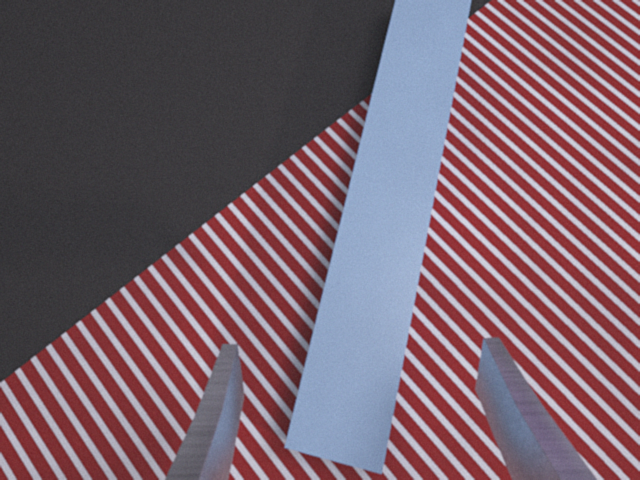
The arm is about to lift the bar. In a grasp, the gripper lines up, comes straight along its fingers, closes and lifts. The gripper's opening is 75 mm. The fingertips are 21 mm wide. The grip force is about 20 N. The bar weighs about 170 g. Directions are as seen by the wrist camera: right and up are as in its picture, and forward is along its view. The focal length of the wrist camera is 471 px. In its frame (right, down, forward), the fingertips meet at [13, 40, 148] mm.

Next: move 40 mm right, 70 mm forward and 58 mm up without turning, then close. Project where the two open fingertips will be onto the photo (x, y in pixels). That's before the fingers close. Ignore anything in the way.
[353, 204] and [515, 200]

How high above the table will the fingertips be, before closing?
14 mm

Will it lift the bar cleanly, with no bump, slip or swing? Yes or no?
No

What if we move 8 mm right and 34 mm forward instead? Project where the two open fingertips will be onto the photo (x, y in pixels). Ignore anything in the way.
[275, 346] and [469, 341]

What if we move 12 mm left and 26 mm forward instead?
[220, 350] and [422, 345]

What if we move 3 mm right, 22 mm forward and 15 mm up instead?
[261, 312] and [468, 307]
